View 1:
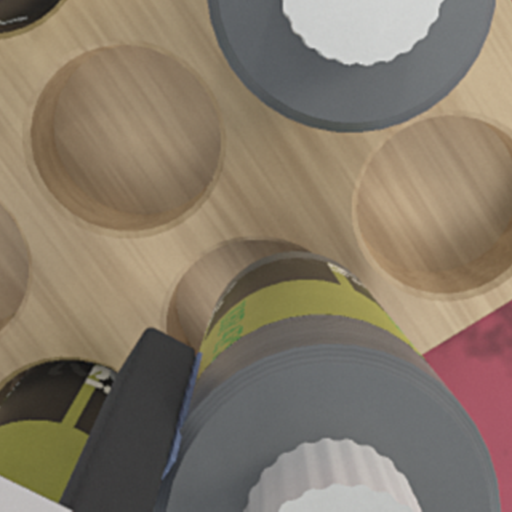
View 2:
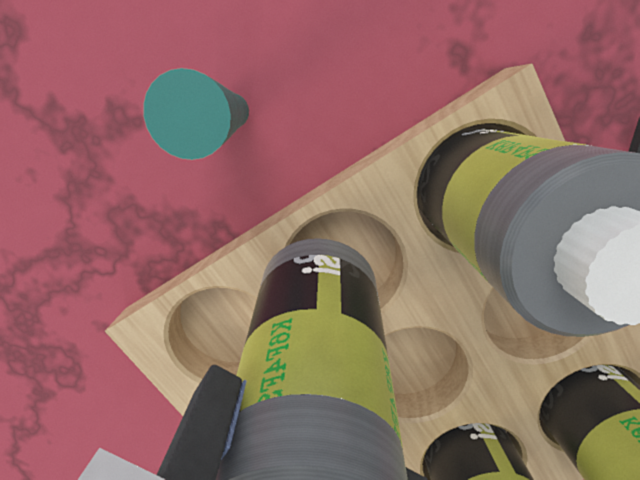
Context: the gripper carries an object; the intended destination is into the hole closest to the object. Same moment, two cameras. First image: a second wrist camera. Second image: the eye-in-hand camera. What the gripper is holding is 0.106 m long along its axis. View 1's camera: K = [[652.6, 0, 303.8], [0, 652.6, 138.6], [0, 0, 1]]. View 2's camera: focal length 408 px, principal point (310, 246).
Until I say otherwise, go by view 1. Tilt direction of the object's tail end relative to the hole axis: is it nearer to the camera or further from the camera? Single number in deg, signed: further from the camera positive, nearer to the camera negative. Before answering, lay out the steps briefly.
If it were straight, the object would be seen about 25° from end-on
It's seen about 15° from end-on
Its tail end leans 25 - 15 = 10° nearer to the camera, so its leading end points further from the camera
Answer: -10
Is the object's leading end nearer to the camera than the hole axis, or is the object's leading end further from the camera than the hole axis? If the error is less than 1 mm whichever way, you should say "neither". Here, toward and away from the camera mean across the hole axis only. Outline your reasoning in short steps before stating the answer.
View 1: leading end at (294, 336), hole at (256, 328)
View 2: leading end at (318, 285), hole at (343, 270)
Let g be the gap along the axis, d the offset away from view 1's camera, and s the offset to the right in view 1
s ≈ 10.8 mm
In view 1 it looks 1.0 mm out along the axis: 0.42 g + 0.91 d - 0.06 s = 1.0
In view 2 it looks 4.4 mm out along the axis: 0.39 g - 0.9 d - 0.21 s = 4.4
Solving: g = 10.3 mm, d = -2.9 mm
Answer: Nearer
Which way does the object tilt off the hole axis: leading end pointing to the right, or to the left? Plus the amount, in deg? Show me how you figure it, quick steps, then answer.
Leading end at (294, 336)
50 mm back along its center line: (307, 404)
If it were straight, that would be at (298, 449)
The difference has a component of 7.5 px to the right
At about 5.06 px/mm, that's 7.5 / 5.06 = 1.5 mm
Its tail end leans asin(1.5 / 50) = 2° that way, so its leading end points to the left
Answer: 2 deg left
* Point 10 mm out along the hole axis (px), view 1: (254, 344)
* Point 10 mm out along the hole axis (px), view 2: (345, 280)
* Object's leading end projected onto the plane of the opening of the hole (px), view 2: (318, 275)
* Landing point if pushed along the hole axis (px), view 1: (294, 320)
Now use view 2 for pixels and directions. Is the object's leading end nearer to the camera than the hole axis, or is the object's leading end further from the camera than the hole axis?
Further
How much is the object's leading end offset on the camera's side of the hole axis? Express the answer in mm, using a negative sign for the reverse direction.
-1.3
